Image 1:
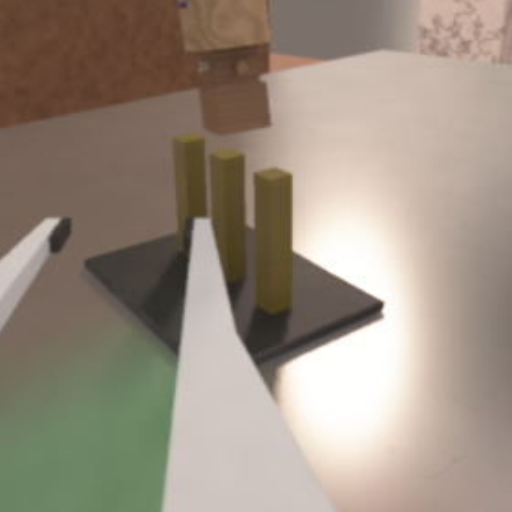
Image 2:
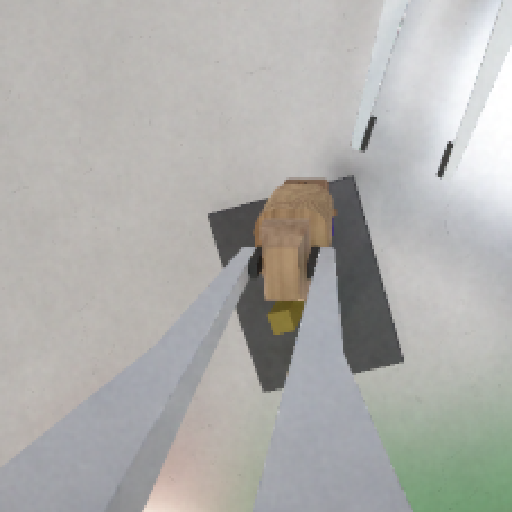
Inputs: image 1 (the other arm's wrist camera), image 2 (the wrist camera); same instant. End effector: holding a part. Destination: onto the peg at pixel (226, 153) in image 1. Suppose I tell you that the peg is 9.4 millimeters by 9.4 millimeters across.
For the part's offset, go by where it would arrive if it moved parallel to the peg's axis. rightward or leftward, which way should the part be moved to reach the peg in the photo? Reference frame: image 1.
leftward

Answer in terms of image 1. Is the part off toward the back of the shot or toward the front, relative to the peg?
Toward the front

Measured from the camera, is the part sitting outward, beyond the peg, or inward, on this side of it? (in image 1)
Inward

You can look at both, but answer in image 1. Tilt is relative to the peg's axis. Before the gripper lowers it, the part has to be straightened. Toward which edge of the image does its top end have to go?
Right

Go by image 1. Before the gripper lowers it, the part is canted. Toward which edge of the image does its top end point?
Left

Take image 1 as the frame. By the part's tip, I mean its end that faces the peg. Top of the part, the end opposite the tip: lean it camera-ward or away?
Camera-ward
